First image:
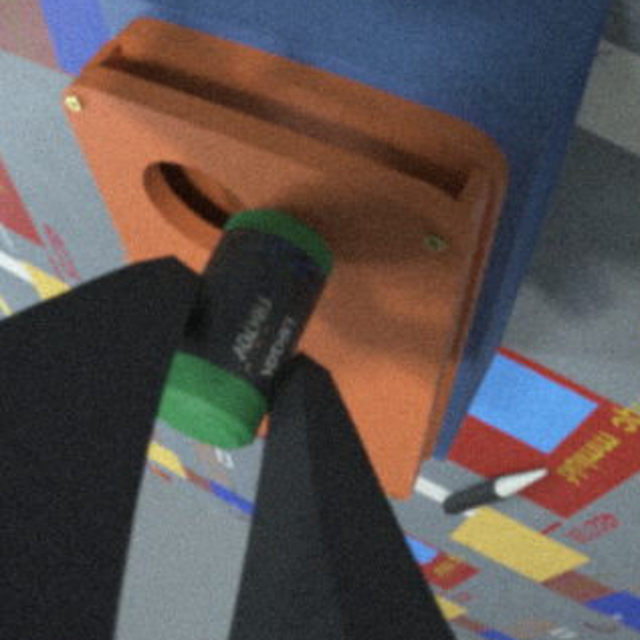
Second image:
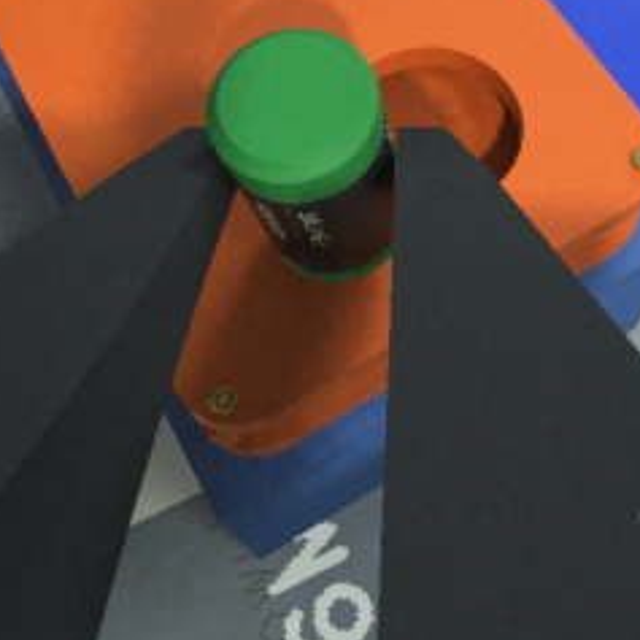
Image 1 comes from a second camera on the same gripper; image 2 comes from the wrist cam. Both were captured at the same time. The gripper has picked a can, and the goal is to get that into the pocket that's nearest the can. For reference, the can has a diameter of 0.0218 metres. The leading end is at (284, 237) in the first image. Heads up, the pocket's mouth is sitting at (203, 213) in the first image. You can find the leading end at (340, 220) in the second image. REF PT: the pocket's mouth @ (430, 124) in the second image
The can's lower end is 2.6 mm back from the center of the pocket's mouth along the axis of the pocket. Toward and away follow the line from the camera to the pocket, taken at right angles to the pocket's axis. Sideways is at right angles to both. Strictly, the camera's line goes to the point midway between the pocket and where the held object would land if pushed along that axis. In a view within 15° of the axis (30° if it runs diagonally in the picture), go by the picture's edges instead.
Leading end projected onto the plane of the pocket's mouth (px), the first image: (291, 227)
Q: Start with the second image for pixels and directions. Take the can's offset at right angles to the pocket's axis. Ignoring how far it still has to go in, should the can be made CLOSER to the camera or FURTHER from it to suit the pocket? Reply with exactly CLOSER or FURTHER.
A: FURTHER
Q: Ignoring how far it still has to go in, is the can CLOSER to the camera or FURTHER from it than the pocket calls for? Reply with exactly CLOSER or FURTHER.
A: CLOSER
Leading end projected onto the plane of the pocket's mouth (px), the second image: (341, 227)
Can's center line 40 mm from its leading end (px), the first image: (193, 422)
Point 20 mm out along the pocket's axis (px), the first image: (150, 286)
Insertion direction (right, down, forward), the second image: [0.00, 0.45, 0.89]
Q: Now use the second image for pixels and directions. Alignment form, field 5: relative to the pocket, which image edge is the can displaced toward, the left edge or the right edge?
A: Left edge
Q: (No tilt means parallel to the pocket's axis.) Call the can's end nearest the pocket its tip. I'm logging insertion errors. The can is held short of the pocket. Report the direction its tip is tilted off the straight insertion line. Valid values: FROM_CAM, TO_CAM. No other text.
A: FROM_CAM
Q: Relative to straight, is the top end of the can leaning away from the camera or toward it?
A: It leans 2 degrees toward the camera.
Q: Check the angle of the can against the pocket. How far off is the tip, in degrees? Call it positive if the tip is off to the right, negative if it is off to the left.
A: +6°
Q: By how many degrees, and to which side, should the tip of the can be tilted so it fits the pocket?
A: 6° to the left
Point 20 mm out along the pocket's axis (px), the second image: (433, 58)
